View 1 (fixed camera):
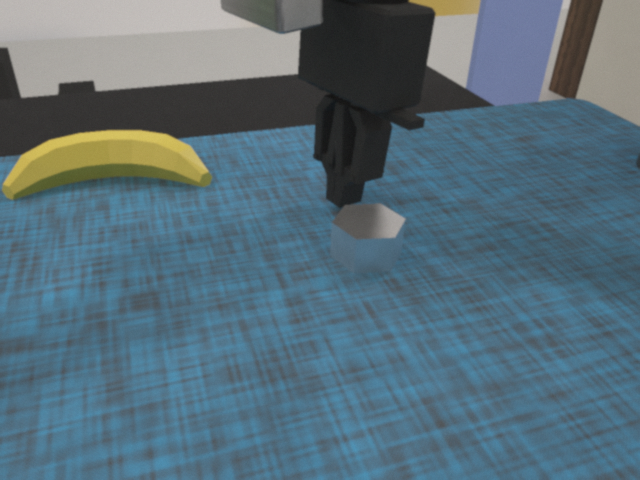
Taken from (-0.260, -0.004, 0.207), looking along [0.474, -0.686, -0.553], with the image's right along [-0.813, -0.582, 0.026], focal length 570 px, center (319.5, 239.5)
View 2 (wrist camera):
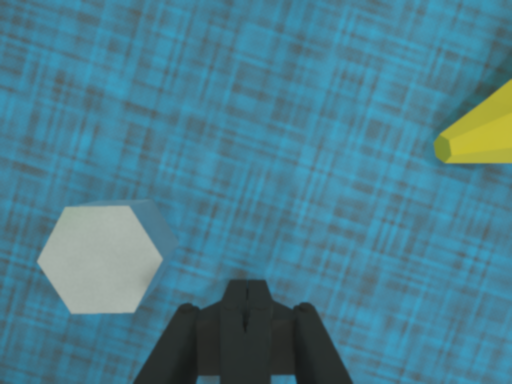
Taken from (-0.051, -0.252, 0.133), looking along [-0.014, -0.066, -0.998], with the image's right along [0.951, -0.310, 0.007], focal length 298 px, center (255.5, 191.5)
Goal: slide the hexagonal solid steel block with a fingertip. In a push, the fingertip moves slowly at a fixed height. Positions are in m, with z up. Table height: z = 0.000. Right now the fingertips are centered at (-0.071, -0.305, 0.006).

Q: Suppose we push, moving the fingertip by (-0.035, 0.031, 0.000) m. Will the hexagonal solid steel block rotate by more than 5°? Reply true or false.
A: false
